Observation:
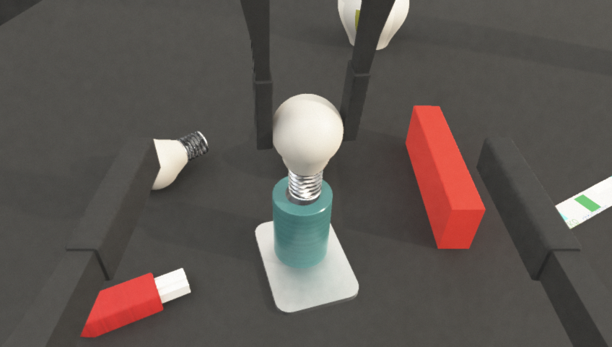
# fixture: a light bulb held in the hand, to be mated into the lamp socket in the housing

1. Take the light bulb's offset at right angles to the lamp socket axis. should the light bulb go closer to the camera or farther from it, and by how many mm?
farther from the camera, 1.4 mm
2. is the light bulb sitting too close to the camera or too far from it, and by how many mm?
too close to the camera, 1.4 mm
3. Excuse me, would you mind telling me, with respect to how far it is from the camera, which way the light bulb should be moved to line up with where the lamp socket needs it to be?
Farther from the camera
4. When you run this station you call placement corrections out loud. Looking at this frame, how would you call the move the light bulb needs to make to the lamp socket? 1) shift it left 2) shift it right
1
